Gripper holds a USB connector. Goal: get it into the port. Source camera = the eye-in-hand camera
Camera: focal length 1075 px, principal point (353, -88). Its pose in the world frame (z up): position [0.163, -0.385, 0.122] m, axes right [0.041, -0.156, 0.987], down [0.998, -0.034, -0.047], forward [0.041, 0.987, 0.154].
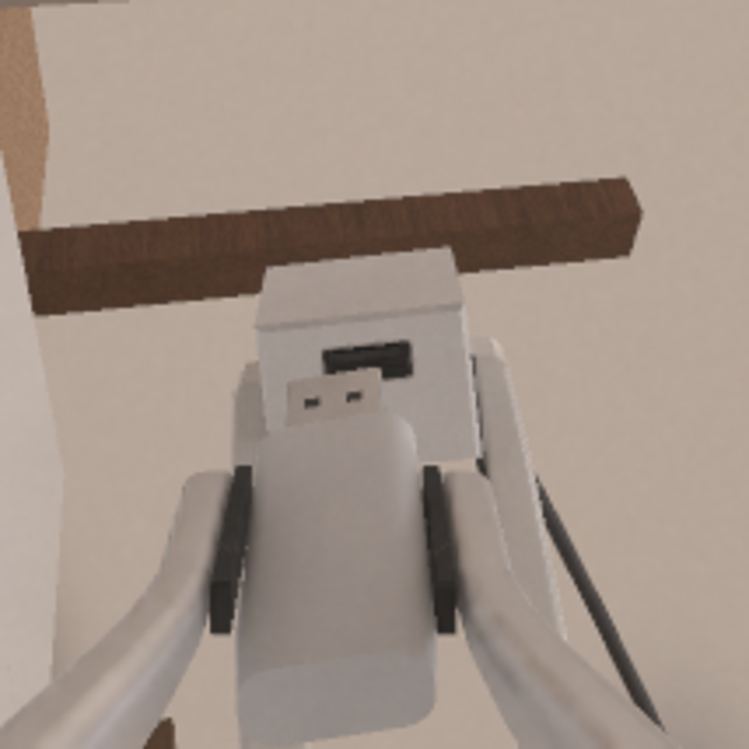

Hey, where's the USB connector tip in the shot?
(336, 388)

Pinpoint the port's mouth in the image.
(367, 363)

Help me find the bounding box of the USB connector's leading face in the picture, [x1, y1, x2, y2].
[287, 365, 385, 411]

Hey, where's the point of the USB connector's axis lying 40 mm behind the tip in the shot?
(336, 648)

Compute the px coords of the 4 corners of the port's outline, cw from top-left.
(321, 350), (409, 340), (413, 376), (325, 386)

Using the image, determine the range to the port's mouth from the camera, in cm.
16.6 cm

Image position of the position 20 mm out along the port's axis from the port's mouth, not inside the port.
(370, 437)

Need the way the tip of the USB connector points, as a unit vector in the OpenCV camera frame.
[-0.02, -0.16, 0.99]

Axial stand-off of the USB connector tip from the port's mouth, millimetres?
15.1 mm

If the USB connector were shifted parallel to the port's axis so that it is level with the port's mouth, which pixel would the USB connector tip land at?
(337, 337)

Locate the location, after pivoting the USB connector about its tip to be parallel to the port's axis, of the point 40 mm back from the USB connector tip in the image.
(331, 600)

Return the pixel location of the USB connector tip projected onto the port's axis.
(369, 417)

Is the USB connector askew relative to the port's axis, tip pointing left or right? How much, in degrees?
Left, 1 deg

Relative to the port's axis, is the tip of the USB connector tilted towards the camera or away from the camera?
Towards

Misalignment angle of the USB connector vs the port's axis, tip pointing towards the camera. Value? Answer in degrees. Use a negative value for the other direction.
7

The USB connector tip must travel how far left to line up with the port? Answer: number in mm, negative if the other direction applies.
-4.2

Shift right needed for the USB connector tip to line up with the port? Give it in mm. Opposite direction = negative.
4.2

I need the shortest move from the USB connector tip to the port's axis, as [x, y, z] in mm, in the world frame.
[3.9, -0.6, 4.0]

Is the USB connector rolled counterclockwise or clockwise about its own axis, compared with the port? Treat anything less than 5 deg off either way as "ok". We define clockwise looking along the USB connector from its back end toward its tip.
ok

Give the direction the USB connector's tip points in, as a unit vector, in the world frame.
[-0.12, 0.98, 0.14]

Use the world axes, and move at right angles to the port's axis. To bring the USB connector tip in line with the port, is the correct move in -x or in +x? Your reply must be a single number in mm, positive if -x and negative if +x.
-3.9

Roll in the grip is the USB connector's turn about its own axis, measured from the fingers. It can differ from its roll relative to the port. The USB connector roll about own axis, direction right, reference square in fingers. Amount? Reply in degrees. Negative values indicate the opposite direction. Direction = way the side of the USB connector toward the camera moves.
-9

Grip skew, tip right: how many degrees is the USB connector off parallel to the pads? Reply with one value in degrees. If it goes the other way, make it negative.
-1

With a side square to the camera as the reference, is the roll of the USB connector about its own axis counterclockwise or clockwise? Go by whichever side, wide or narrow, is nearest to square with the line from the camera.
Counterclockwise

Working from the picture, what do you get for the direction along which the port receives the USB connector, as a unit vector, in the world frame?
[0.00, 0.99, 0.15]

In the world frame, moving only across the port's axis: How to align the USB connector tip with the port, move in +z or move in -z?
+z

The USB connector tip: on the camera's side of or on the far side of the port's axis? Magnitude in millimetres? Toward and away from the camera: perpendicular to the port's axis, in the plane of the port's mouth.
Camera's side, 3.8 mm
